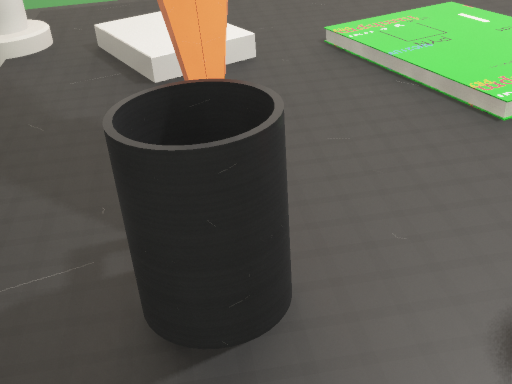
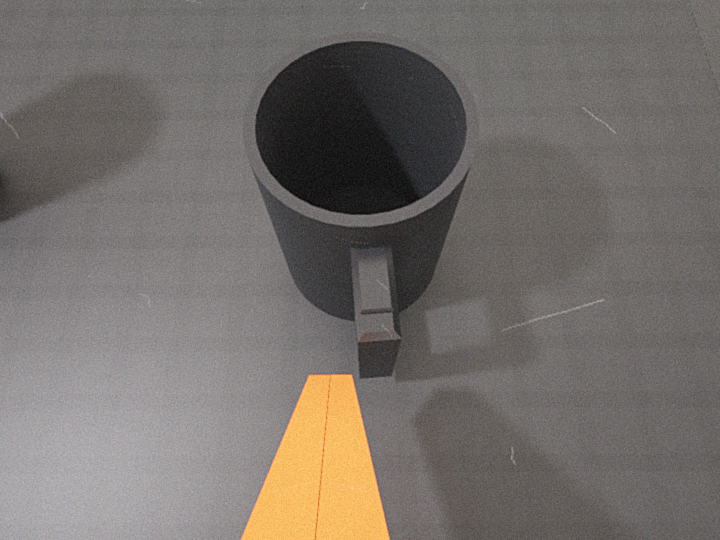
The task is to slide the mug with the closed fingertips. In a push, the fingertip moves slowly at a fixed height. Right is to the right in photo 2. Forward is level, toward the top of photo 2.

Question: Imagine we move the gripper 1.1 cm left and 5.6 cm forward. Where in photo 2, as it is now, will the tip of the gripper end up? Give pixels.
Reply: [302, 227]

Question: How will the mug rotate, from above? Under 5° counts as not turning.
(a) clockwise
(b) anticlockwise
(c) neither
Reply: a

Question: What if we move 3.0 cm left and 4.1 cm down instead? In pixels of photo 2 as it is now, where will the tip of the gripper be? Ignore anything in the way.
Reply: [259, 409]

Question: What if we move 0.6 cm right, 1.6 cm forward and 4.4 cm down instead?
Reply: [353, 370]
